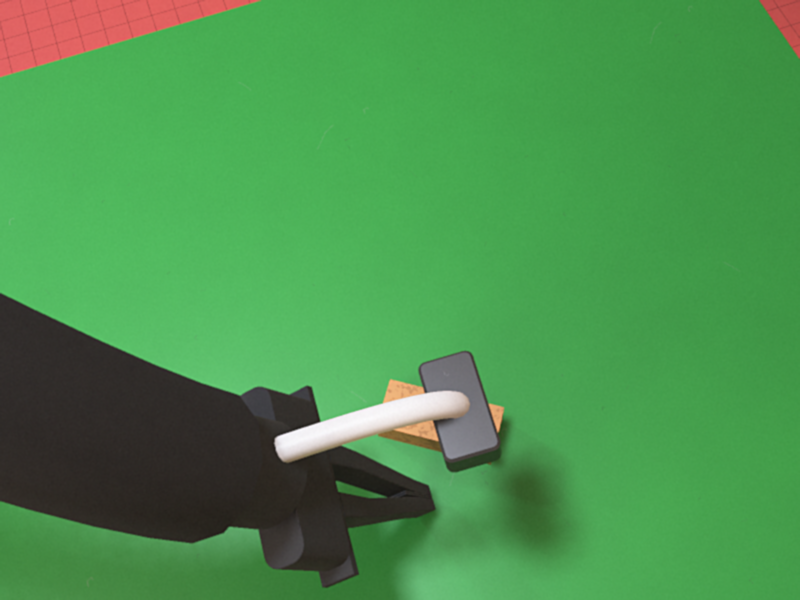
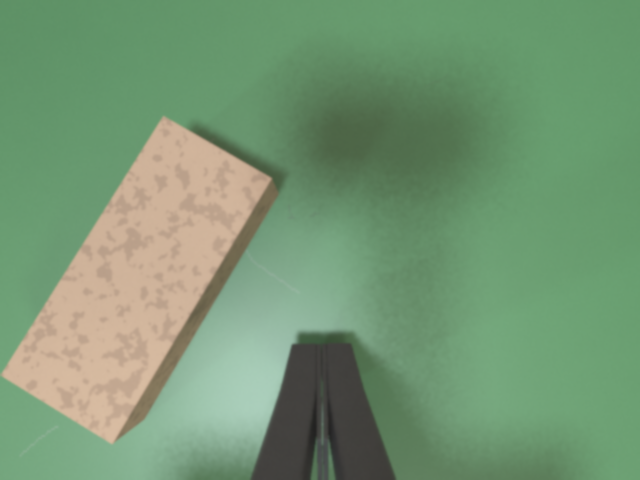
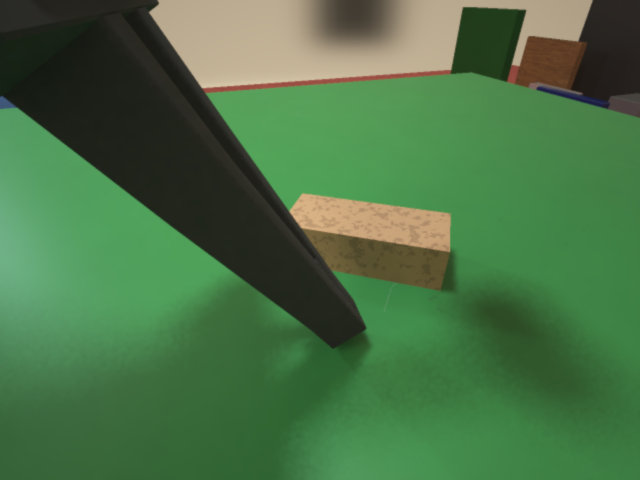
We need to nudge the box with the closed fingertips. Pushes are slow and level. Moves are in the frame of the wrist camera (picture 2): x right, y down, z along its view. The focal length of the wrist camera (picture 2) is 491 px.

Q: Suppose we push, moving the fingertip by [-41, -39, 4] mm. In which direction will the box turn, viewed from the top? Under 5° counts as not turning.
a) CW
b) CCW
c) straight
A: b
